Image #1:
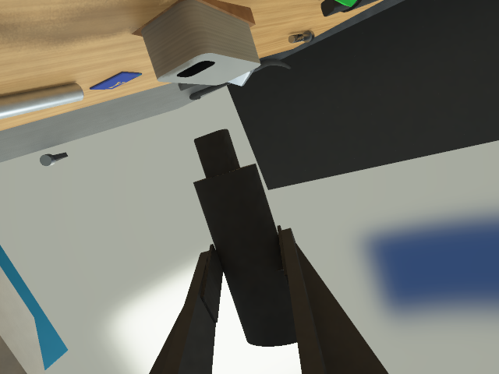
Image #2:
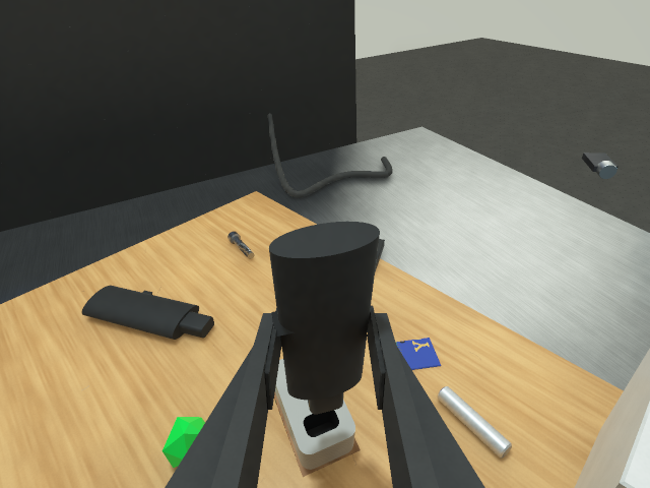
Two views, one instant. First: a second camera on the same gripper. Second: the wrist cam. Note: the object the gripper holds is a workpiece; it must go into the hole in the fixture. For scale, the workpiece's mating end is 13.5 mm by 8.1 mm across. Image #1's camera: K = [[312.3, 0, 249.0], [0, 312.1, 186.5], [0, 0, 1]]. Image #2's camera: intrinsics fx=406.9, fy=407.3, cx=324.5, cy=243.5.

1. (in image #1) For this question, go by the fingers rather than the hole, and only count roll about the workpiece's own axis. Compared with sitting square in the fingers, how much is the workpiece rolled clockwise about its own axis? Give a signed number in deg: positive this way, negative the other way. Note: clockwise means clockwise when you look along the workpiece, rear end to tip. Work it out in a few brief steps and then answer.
Across its tip, its midline runs from (196, 139) to (224, 129)
Square in the fingers, that would run from (195, 139) to (226, 129)
So it's rolled about 14° counterclockwise
Answer: -14
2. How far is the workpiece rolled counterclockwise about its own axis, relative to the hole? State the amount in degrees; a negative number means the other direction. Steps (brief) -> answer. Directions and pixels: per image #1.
Across its tip, its midline runs from (196, 139) to (224, 129)
Matched to the hole, that would run from (198, 138) to (223, 129)
So it's rolled about 9° clockwise
Answer: -9
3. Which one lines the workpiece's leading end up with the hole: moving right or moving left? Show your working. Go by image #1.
Tip at (210, 134), hole at (195, 69)
Gap along the axis ≈ 25.6 mm
Pushed straight in, it lands at (189, 69)
Its miss has a component of 6.1 px left
Scale that way ≈ 2.61 px/mm
Offset = 6.1 / 2.61 = 2.3 mm
Answer: right
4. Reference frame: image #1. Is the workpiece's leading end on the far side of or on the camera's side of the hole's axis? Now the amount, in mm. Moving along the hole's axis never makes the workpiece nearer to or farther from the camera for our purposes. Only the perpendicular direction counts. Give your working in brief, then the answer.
Image #1: tip at (210, 134), hole at (195, 69)
Image #2: tip at (325, 402), hole at (321, 422)
Let g be the gap along the axis, d the offset away from image #1's camera, and s the offset to the right in image #1
s ≈ -2.3 mm
In image #1 it looks 23.8 mm out along the axis: 0.96 g + 0.28 d = 23.8
In image #2 it looks 7.1 mm out along the axis: 0.39 g + 0.9 d + 0.2 s = 7.1
Solving: g = 25.6 mm, d = -2.7 mm
Answer: 2.7 mm to the camera's side
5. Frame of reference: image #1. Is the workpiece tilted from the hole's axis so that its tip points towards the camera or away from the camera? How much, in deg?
0°
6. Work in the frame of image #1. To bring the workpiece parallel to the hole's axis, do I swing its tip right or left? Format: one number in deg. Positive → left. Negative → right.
0
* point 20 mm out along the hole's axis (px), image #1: (212, 119)
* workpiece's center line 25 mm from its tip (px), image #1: (230, 195)
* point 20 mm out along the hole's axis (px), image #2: (320, 401)
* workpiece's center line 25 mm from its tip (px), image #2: (325, 369)
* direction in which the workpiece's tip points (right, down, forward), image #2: [0.00, 0.72, 0.69]
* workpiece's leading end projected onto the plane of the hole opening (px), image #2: (325, 428)
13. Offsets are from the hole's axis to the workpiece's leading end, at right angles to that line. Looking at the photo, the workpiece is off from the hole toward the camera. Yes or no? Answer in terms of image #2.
Yes
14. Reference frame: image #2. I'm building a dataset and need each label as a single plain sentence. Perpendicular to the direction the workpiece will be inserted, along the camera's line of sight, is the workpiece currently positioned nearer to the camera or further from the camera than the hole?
It is positioned nearer to the camera.
